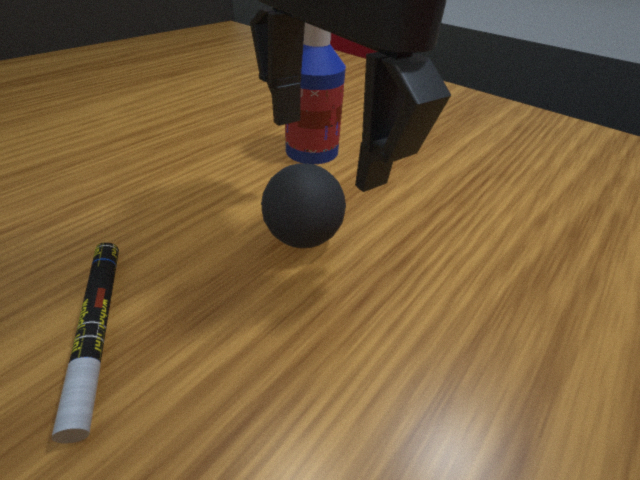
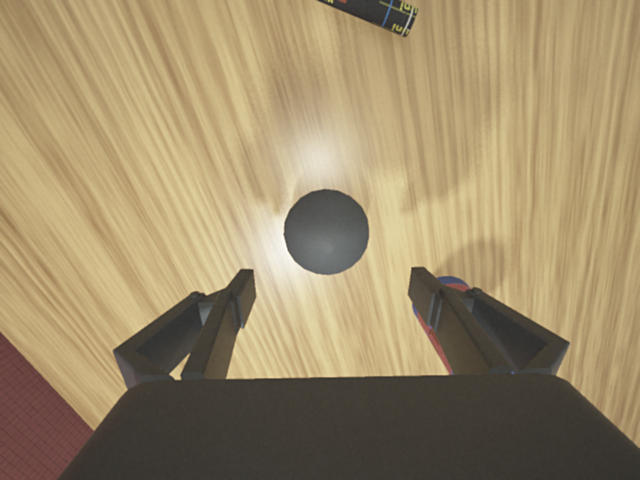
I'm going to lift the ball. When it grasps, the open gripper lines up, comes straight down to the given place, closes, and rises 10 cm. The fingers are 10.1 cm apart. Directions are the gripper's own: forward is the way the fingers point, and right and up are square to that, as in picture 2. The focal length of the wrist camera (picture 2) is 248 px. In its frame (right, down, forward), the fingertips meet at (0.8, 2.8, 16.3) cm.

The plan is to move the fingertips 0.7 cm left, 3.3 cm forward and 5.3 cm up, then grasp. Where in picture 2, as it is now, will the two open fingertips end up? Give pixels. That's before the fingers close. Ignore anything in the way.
(249, 192) and (392, 191)

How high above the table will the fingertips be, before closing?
4.5 cm

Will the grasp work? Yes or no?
No

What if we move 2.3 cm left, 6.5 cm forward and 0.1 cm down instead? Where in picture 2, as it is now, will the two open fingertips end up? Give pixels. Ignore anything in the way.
(246, 247) and (358, 245)

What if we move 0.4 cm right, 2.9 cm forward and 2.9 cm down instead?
(272, 295) and (397, 293)

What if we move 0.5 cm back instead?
(253, 286) and (411, 284)
